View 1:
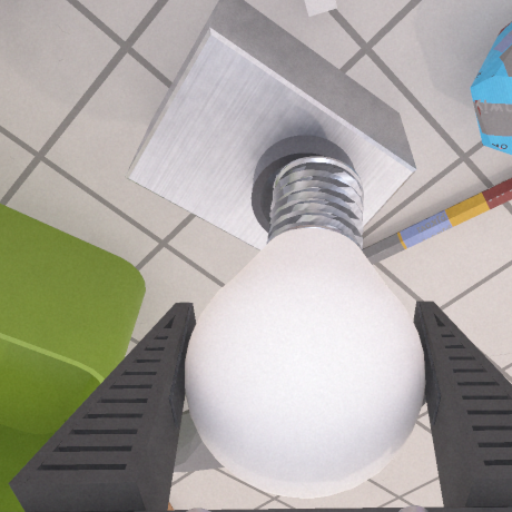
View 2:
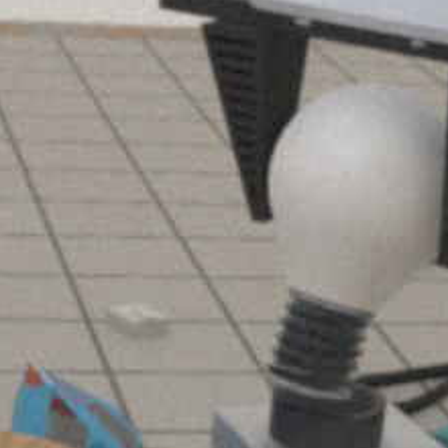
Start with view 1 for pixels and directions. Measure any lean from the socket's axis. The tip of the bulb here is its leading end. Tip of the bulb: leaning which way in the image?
Right

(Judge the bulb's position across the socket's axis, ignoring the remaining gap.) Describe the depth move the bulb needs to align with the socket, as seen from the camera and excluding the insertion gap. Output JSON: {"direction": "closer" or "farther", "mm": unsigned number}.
{"direction": "farther", "mm": 6.9}

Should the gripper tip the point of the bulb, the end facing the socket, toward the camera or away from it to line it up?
Away from it

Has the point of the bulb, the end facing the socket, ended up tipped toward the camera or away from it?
Toward the camera

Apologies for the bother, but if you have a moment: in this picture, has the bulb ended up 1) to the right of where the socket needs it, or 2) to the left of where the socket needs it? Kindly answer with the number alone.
1

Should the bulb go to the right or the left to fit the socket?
It should go to the left.
